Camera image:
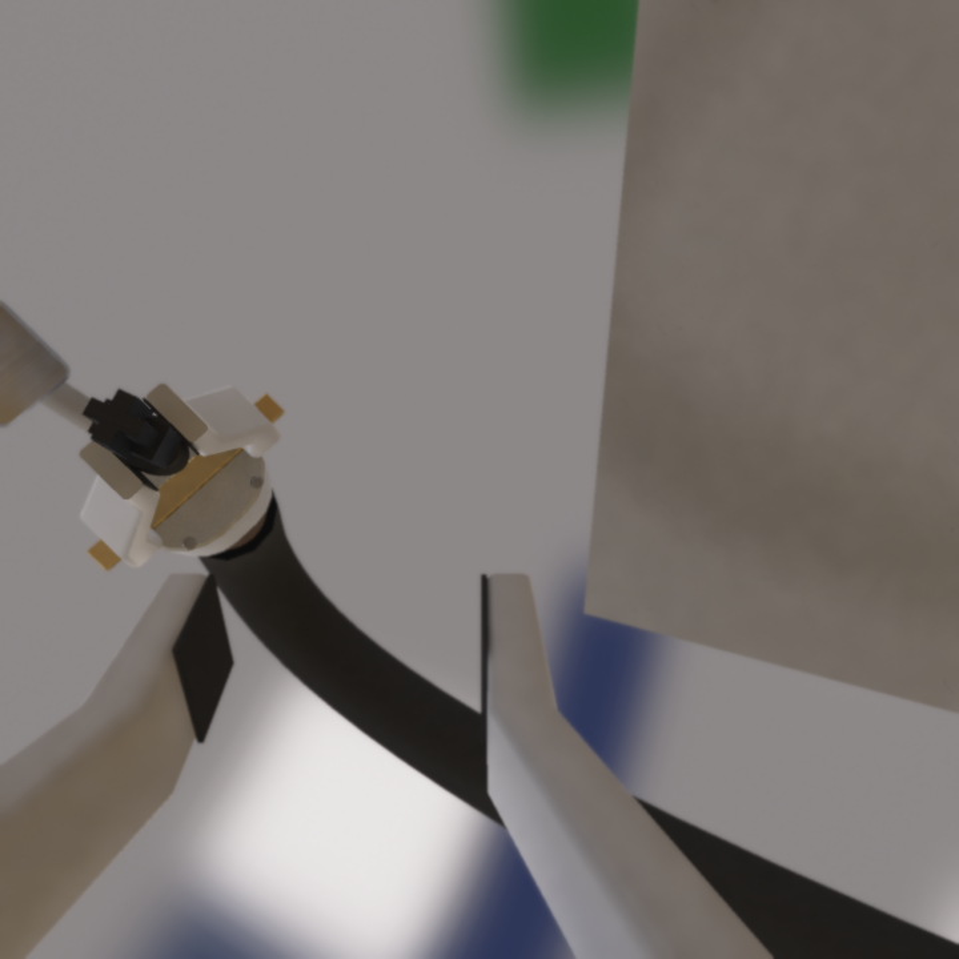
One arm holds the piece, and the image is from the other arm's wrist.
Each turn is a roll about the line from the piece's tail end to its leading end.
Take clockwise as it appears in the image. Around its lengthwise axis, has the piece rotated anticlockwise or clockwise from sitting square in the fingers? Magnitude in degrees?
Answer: anticlockwise, 20°
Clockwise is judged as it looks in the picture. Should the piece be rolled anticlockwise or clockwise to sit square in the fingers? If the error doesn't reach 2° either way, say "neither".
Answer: clockwise
